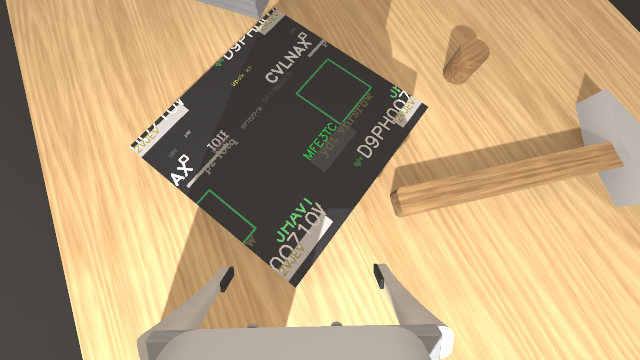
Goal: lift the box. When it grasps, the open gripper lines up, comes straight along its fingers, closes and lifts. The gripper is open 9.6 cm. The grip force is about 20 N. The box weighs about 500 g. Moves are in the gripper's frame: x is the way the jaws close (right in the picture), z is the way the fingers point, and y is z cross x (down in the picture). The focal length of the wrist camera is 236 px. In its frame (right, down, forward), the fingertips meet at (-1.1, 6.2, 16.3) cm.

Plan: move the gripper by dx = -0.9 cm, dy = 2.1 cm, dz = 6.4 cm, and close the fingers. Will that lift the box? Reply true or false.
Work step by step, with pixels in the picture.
Open fingertips: (249, 252) and (348, 250)
Their height above the table: 0.8 cm
Way in: clear.
The fingers overlap it by 5.4 cm from their tips.
They meet a corner or a slope.
That's too steep for friction to hold.
Answer: false
